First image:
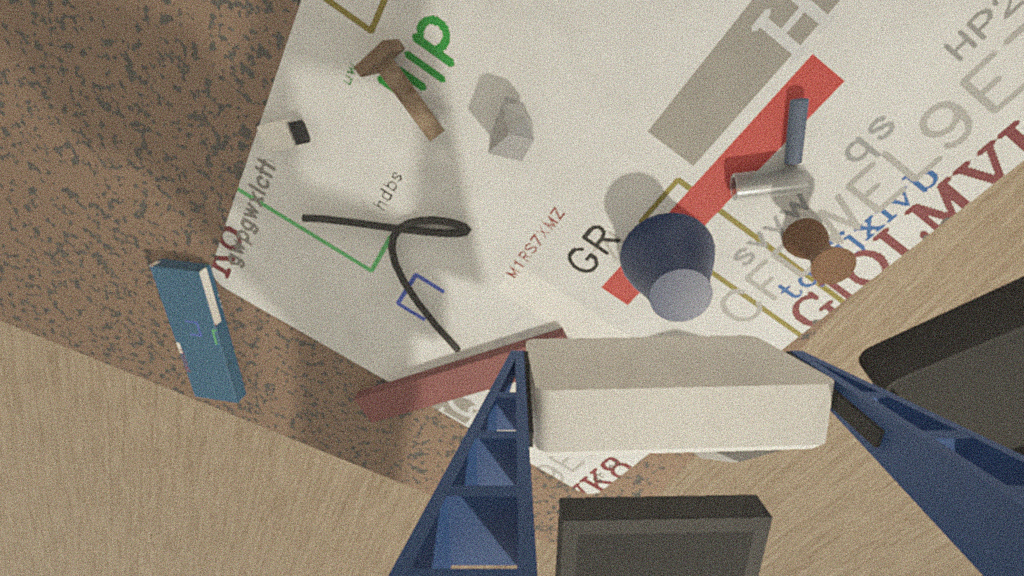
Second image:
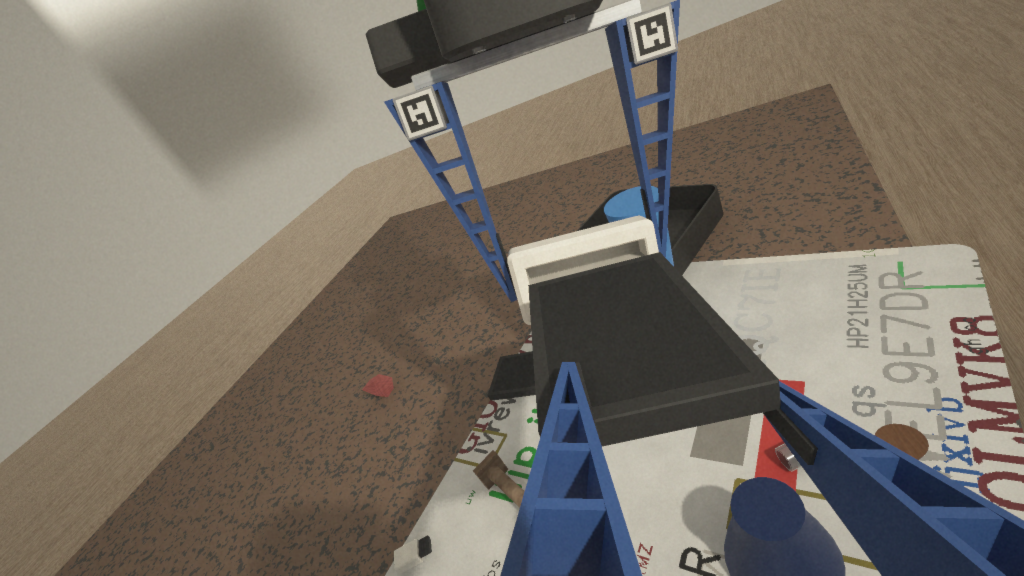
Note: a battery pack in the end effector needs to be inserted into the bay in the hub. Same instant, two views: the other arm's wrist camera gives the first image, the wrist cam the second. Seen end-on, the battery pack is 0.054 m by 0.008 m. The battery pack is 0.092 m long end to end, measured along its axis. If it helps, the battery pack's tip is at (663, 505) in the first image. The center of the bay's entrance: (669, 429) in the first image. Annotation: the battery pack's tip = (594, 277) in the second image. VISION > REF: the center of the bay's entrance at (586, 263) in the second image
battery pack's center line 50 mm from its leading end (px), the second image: (620, 334)
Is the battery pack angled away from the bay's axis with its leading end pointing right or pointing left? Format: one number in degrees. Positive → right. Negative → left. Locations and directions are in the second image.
-1
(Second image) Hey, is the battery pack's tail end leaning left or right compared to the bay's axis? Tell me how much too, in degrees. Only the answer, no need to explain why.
right, 1°
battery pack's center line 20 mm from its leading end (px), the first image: (655, 563)
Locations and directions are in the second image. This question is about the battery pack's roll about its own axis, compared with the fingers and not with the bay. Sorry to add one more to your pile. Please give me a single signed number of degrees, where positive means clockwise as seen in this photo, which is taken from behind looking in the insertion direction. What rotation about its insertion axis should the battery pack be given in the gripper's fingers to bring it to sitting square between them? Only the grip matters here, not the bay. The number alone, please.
16
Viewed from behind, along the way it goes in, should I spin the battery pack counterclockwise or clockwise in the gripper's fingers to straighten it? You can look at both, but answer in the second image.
clockwise
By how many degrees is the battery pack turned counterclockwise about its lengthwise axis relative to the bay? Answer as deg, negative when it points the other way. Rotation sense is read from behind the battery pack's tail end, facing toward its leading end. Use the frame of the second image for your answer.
0
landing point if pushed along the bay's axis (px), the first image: (669, 427)
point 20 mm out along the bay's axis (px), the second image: (592, 273)
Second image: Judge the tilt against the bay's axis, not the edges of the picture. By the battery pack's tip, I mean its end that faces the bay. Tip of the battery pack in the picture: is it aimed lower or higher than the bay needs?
higher
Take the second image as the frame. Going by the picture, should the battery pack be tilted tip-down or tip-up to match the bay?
tip-down
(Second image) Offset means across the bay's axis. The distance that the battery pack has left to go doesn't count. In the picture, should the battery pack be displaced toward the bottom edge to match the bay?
No
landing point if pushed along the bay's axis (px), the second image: (587, 265)
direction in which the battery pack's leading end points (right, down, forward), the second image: [0.01, -0.37, 0.93]
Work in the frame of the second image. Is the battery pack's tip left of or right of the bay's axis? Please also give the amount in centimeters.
right, 0.1 cm
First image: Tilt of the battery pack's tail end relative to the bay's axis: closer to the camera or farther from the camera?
farther
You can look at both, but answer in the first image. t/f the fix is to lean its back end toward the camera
true
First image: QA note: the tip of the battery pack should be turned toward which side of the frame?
Left
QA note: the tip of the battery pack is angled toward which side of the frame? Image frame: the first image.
Right
